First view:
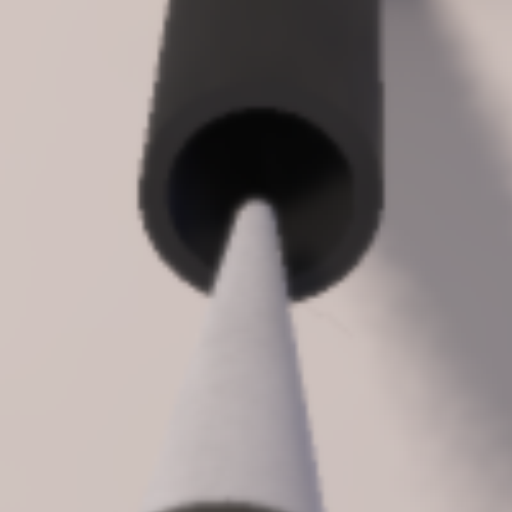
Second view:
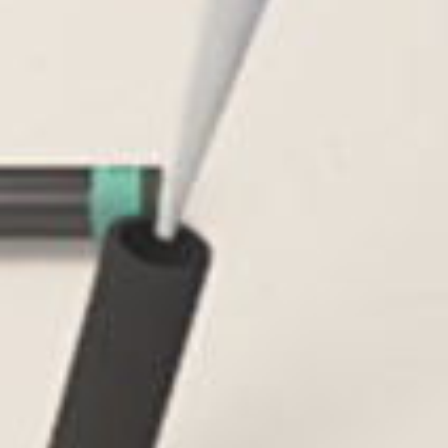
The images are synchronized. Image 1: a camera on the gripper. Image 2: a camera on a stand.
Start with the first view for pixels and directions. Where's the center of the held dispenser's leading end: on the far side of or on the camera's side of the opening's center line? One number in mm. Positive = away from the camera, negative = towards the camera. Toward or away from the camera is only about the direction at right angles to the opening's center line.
+0.7

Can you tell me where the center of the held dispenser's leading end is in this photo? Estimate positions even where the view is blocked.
x=256, y=219

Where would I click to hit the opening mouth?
x=260, y=195

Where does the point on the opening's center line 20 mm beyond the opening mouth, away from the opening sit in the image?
x=251, y=325

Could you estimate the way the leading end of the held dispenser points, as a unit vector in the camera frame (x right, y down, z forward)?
[0.06, -0.42, 0.91]

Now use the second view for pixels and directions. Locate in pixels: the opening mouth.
x=160, y=243

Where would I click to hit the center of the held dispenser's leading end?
x=165, y=233

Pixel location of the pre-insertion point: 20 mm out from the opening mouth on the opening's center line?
x=194, y=125

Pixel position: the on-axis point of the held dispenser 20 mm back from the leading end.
x=199, y=114

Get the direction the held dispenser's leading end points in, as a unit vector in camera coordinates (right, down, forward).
[-0.28, 0.87, 0.41]

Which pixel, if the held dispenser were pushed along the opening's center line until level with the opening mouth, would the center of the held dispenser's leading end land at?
x=161, y=246

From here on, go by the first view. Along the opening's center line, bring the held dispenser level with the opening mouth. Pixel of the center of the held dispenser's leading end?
x=257, y=205
